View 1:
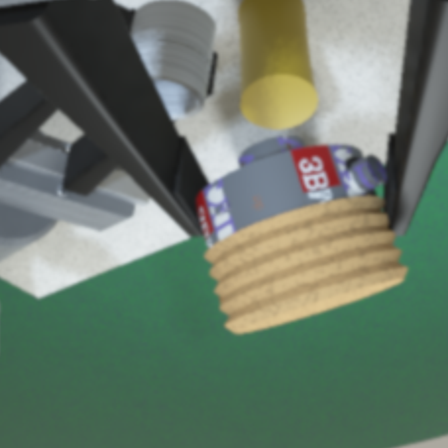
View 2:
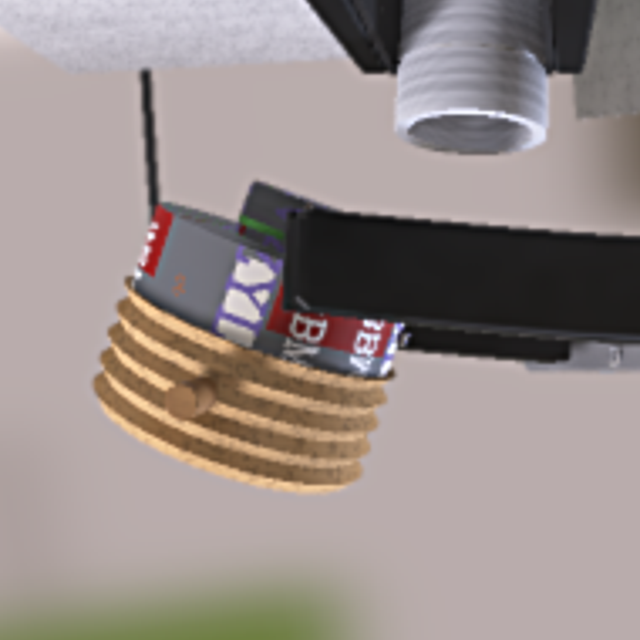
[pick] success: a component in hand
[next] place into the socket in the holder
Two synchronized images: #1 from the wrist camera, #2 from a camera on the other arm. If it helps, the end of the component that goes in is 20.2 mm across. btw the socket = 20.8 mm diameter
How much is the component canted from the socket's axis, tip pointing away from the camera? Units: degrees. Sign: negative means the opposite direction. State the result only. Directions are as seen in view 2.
-14

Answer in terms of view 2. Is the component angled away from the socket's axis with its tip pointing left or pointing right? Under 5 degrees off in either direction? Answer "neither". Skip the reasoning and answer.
right

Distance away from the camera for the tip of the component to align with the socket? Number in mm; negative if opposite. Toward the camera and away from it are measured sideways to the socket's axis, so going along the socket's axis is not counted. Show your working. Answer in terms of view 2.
View 2: tip at (303, 198), socket at (470, 133)
View 1: tip at (270, 149), socket at (159, 98)
Let g be the gap along the axis, d the offset away from view 2's camera, and s the offset to the right in view 2
s ≈ -28.6 mm
In view 2 it looks 12.8 mm out along the axis: 0.96 g + 0.29 d + 0.02 s = 12.8
In view 1 it looks 8.9 mm out along the axis: 0.89 g - 0.37 d - 0.28 s = 8.9
Solving: g = 8.5 mm, d = 18.0 mm
So: -18.0
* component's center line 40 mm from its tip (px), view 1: (311, 282)
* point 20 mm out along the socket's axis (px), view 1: (148, 164)
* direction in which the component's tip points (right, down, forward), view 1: [-0.31, -0.94, 0.16]
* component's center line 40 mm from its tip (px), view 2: (235, 401)
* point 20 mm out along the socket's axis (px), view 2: (467, 250)
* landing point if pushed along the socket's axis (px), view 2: (307, 153)
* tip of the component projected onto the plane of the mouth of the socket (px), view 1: (272, 123)
